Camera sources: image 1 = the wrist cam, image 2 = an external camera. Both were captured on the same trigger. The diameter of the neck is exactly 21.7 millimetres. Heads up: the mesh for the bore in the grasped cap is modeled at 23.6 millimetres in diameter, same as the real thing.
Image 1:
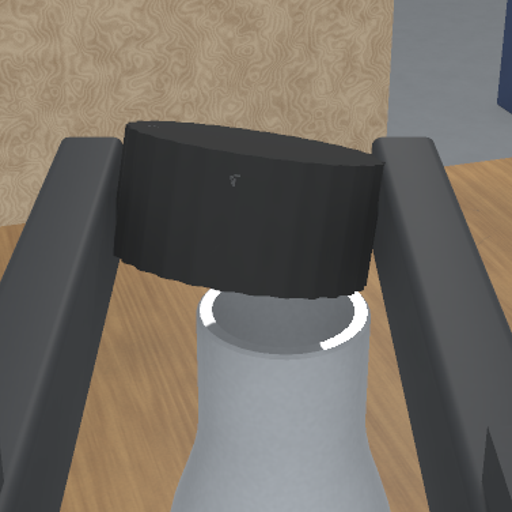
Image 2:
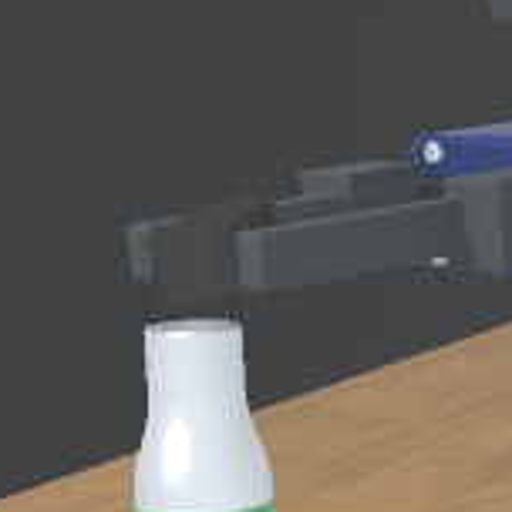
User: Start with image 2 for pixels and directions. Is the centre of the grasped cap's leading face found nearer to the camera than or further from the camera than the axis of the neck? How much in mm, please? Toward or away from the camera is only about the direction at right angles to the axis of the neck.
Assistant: Further, 0.6 mm
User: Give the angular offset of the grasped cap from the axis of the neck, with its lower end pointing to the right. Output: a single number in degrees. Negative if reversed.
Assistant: 18
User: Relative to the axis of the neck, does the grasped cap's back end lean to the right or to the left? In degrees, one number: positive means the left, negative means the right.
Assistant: 18
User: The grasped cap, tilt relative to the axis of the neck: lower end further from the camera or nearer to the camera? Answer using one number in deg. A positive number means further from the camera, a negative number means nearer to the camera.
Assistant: 5
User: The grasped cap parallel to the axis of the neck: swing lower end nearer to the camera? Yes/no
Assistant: Yes
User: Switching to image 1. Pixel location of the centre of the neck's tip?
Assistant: (283, 308)
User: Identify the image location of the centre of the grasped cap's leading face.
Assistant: (238, 263)
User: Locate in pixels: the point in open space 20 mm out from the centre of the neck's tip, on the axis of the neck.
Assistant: (285, 160)
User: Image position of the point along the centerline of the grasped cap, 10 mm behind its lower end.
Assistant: (251, 177)
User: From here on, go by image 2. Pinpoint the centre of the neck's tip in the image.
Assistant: (192, 326)
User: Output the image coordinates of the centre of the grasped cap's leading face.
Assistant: (229, 278)
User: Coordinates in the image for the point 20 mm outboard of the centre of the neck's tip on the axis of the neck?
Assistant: (186, 236)
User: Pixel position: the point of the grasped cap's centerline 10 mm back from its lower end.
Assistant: (213, 236)
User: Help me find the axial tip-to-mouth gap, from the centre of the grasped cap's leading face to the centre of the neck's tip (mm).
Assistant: 10.2 mm
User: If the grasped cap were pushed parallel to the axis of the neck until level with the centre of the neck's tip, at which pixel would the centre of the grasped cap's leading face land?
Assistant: (232, 323)
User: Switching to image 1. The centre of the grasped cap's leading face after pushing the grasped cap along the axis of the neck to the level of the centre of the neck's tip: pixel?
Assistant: (239, 339)
